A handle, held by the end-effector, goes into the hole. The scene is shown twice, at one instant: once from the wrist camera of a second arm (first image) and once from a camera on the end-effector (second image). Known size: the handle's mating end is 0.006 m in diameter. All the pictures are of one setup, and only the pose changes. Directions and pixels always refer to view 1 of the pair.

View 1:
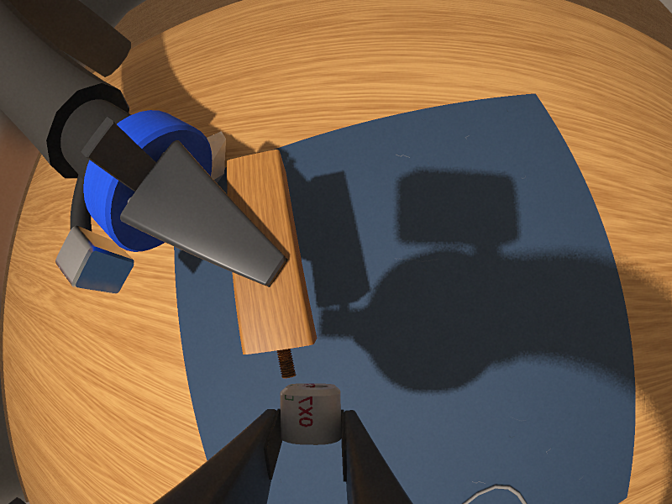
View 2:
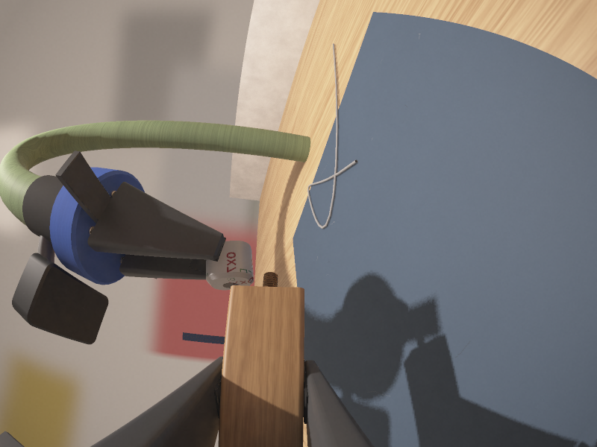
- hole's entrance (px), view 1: (316, 386)

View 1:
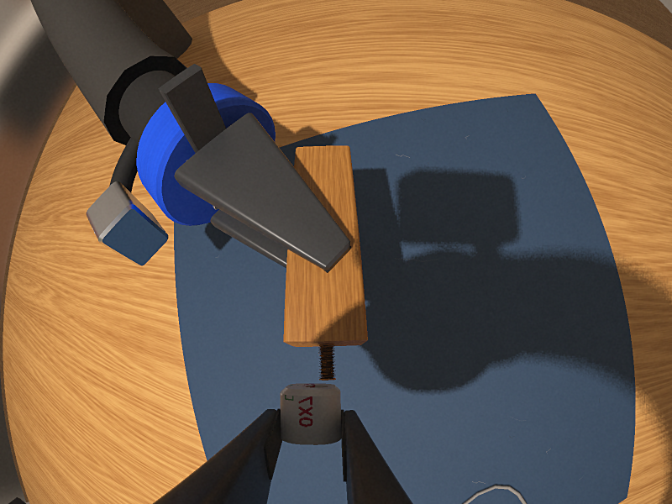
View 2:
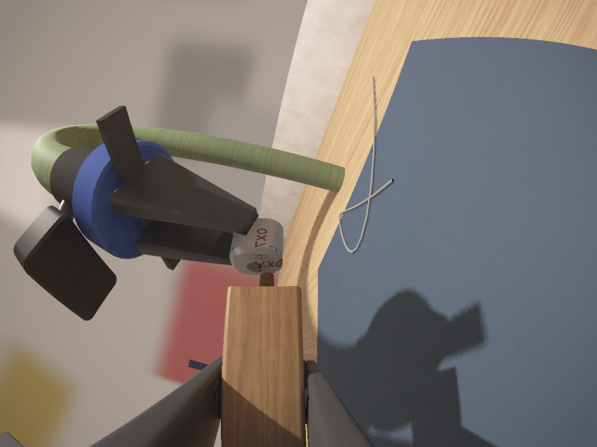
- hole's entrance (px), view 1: (316, 386)

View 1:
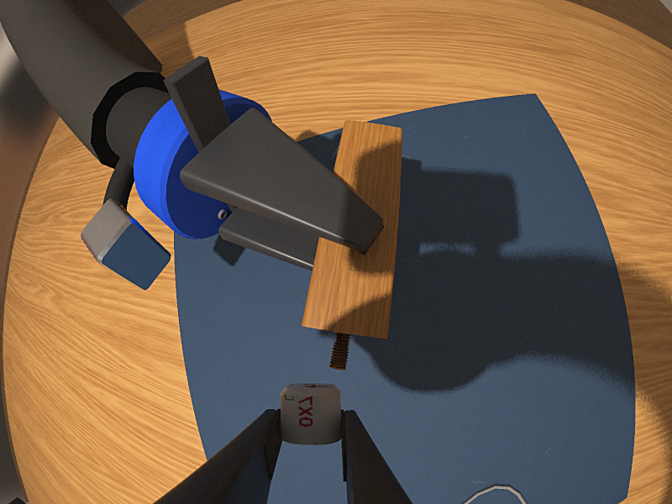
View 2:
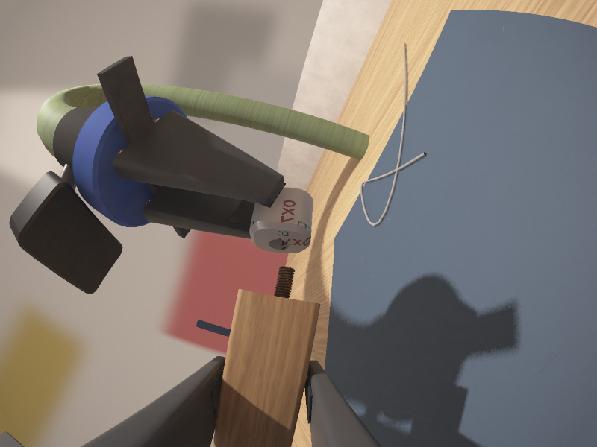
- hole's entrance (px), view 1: (316, 386)
